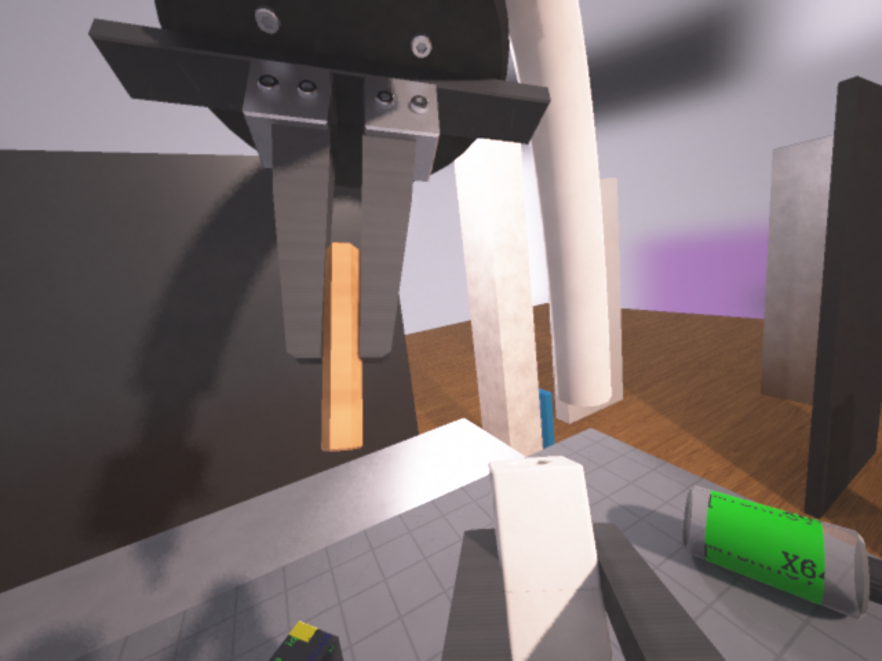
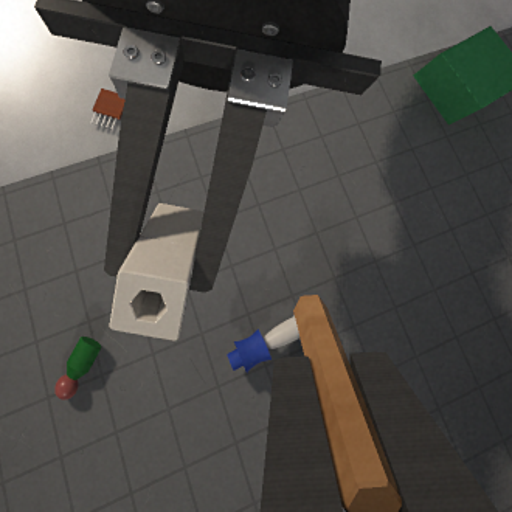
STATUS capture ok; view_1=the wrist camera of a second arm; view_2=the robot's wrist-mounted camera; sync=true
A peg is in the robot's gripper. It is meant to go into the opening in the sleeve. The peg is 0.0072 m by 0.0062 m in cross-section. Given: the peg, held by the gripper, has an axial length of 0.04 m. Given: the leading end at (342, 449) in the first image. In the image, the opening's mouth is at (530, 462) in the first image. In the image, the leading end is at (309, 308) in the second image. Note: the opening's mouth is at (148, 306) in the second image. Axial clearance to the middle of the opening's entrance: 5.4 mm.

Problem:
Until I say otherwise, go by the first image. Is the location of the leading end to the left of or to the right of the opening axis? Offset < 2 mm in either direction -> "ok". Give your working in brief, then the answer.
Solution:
Leading end at (342, 449), opening at (530, 462)
Gap along the axis ≈ 5.4 mm
Pushed straight in, it lands at (342, 481)
Its miss has a component of 188.5 px left
Scale that way ≈ 5.39 px/mm
Offset = 188.5 / 5.39 = 35.0 mm
Answer: Left

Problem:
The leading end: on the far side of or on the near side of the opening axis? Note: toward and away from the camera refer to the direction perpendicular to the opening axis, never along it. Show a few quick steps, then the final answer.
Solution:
The first image: leading end at (342, 449), opening at (530, 462)
The second image: leading end at (309, 308), opening at (148, 306)
Let g be the gap along the axis, d the offset away from the first image's camera, and s the offset to the right in the first image
s ≈ -35.0 mm
In the first image it looks 3.6 mm out along the axis: 0.99 g + 0.12 d + 0.03 s = 3.6
In the second image it looks -9.8 mm out along the axis: 0.55 g + 0.81 d + 0.22 s = -9.8
Solving: g = 5.5 mm, d = -6.3 mm
Answer: Near side

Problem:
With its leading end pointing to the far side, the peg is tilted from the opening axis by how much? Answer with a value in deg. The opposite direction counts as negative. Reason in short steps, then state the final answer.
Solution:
Leading end at (342, 449)
30 mm back along its center line: (342, 292)
If it were straight, that would be at (342, 292)
The difference has a component of 0.1 px to the far side
At about 2.13 px/mm, that's 0.1 / 2.13 = 0.0 mm
Its back end leans asin(0.0 / 30) = 0° that way
Answer: 0

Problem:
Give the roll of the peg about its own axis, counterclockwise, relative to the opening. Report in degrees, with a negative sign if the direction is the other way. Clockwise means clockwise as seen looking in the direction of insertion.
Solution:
16
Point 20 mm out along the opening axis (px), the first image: (517, 361)
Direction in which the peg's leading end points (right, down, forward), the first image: [0.07, 0.96, -0.26]
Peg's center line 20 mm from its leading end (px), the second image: (332, 379)
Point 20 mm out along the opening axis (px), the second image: (124, 371)
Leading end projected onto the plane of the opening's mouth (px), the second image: (305, 294)

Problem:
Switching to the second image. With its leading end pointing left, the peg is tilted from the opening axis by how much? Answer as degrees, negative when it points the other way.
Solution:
0
